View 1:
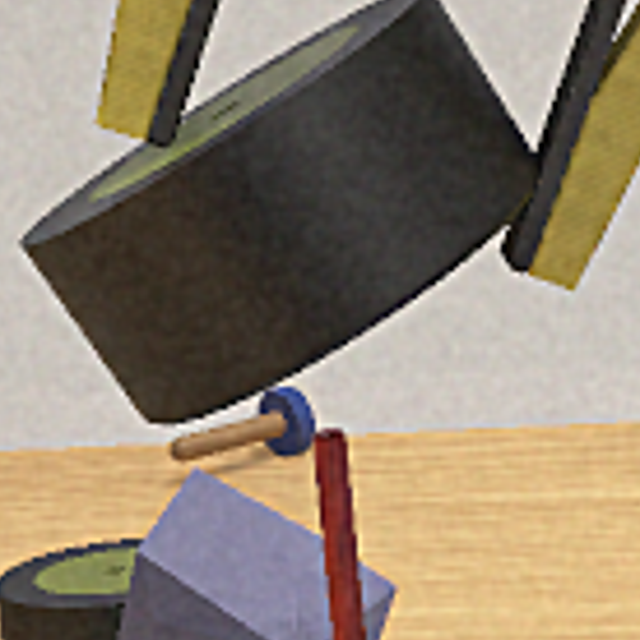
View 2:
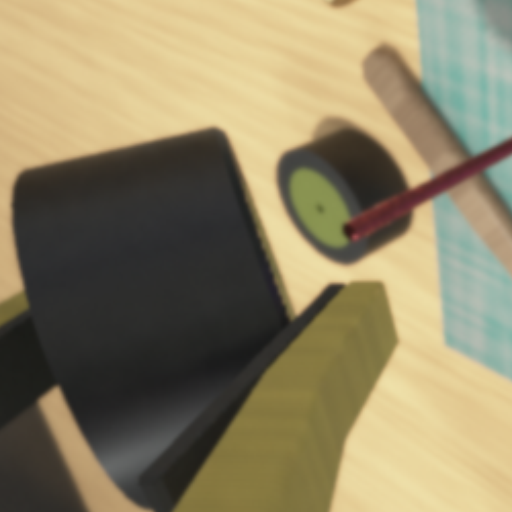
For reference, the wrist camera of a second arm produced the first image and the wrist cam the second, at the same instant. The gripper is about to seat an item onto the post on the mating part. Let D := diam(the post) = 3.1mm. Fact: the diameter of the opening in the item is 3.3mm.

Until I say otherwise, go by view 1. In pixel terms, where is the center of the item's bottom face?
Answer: (345, 294)
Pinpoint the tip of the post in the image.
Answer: (328, 431)
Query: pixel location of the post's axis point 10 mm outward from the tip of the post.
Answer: (317, 322)
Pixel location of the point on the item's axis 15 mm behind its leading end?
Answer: (250, 151)
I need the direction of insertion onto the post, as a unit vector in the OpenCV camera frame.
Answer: [0.07, 0.96, 0.27]
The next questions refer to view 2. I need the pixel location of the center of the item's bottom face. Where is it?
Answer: (280, 279)
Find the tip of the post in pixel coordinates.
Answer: (347, 233)
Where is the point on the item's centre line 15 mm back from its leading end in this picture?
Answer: (141, 325)
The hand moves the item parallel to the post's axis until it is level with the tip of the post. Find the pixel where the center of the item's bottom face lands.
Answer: (359, 236)
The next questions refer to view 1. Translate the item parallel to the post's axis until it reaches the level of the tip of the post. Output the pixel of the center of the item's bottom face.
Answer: (358, 428)
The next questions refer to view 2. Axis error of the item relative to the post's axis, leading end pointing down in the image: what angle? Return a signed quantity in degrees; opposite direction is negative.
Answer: 11.8
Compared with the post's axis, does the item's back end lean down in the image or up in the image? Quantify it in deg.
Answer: up, 11.8°
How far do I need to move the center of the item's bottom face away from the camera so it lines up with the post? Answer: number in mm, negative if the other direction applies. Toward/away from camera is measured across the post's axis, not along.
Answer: 2
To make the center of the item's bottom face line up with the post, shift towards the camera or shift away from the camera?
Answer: away
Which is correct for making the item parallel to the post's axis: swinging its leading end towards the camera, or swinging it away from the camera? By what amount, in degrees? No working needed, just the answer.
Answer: away, 25.0°
